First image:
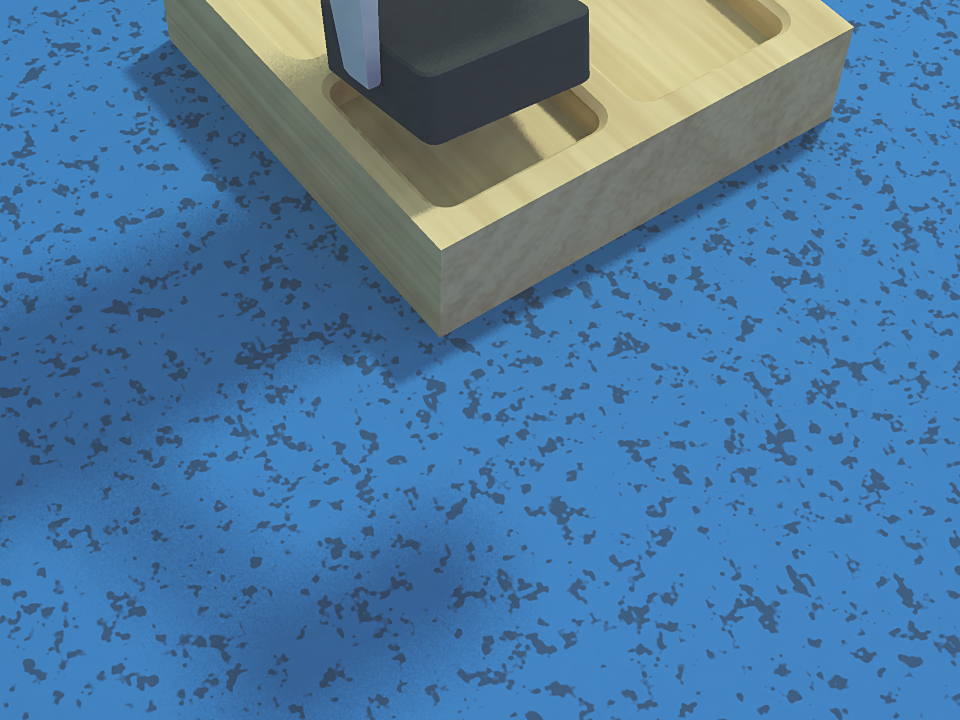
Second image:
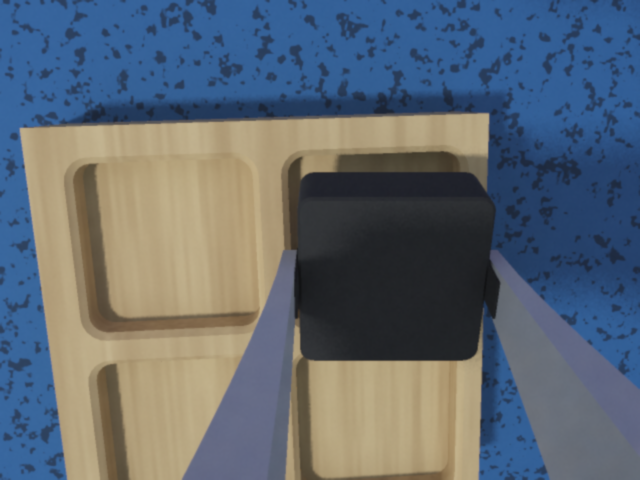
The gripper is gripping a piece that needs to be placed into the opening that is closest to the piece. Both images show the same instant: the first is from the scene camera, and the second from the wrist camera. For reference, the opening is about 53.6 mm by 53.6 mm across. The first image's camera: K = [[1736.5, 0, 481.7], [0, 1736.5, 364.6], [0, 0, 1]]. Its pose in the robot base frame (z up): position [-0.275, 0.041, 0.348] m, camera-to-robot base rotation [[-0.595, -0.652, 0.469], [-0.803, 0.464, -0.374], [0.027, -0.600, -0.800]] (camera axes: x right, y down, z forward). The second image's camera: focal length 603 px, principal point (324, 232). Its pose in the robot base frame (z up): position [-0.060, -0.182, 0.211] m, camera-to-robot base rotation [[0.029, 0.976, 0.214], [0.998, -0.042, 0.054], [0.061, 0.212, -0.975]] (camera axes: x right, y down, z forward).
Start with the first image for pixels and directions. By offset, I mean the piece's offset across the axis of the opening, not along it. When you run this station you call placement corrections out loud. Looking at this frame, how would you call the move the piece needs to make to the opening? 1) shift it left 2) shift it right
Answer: 2

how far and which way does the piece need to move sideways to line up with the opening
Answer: 1.8 mm right

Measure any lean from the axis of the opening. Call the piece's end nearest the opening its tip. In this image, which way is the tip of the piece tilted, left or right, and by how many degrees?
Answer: Right, 5 degrees

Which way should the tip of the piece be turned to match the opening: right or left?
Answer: Left

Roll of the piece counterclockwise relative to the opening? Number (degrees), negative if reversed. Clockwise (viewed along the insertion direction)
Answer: -1

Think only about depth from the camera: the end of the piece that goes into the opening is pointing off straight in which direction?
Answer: Toward the camera
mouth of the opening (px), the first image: (464, 101)
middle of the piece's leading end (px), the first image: (457, 73)
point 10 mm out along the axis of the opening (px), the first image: (464, 73)
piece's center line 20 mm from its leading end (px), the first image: (452, 3)
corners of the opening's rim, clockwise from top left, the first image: (320, 83), (485, 4), (609, 119), (440, 208)
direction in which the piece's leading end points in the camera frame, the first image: [0.05, 0.76, 0.65]
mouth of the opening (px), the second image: (376, 240)
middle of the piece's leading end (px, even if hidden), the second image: (385, 251)
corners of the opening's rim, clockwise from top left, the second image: (286, 157), (462, 151), (459, 317), (294, 325)
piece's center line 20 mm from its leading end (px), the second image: (392, 285)
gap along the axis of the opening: 9.8 mm
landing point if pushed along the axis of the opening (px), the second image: (380, 243)
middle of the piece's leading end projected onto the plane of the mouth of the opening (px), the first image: (457, 100)
